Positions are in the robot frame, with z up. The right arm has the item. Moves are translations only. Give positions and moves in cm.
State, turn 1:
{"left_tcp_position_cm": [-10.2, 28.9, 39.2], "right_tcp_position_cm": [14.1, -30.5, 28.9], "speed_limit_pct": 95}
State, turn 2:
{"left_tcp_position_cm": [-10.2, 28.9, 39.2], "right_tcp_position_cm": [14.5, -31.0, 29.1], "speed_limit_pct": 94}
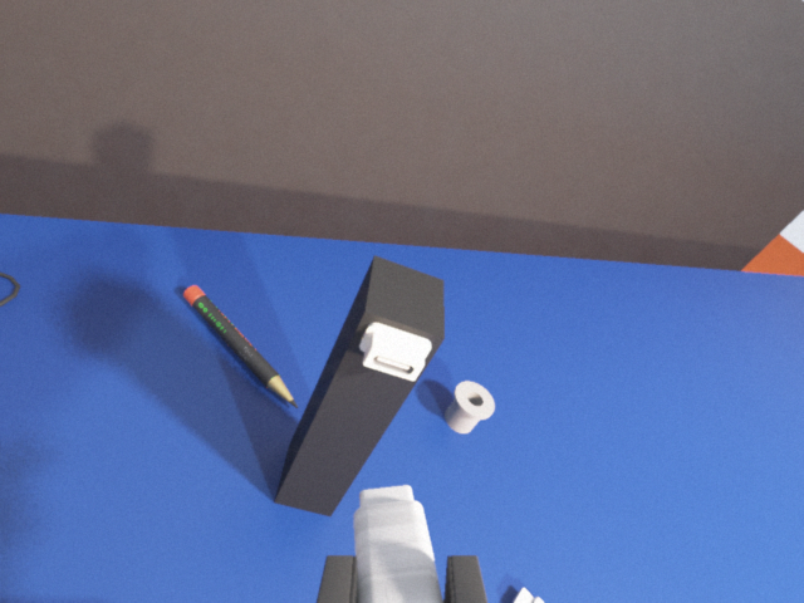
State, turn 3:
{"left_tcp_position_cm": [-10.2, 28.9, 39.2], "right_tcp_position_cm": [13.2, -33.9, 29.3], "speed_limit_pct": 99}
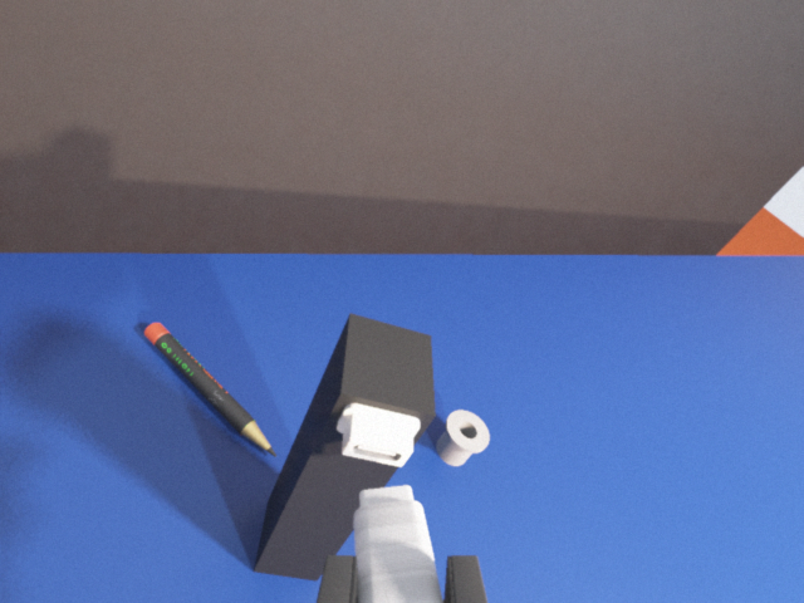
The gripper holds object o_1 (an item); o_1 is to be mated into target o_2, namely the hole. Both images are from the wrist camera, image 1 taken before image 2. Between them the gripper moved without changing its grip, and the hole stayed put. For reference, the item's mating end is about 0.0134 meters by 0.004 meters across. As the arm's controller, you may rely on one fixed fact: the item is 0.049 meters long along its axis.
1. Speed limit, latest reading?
99%

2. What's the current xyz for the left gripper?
[-10.2, 28.9, 39.2]
